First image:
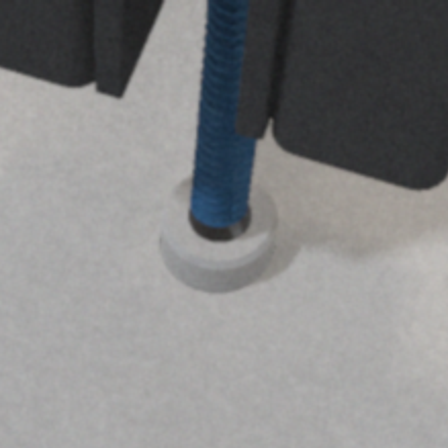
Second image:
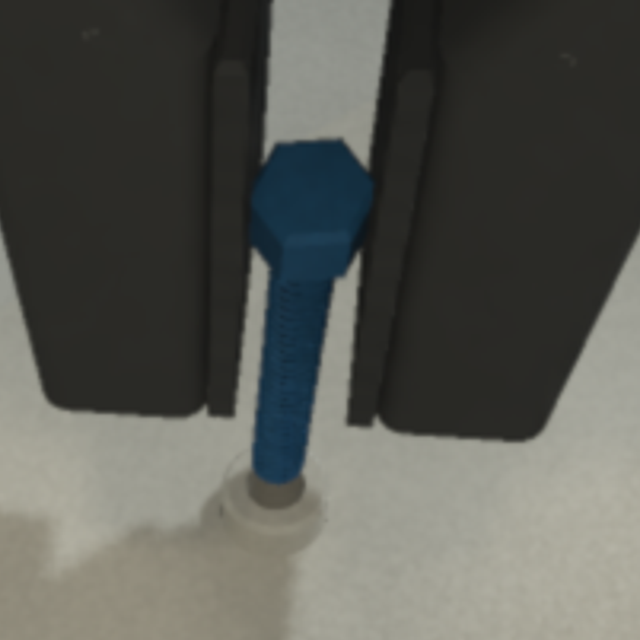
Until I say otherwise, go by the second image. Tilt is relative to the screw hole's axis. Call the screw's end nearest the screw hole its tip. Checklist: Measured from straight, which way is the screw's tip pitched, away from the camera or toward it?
The tip is pitched 7° away from the camera.

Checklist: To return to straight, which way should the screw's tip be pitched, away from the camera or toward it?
The tip should be pitched 7° toward the camera.

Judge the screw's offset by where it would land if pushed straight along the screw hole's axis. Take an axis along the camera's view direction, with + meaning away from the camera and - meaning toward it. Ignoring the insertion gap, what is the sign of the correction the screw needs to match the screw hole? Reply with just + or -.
-
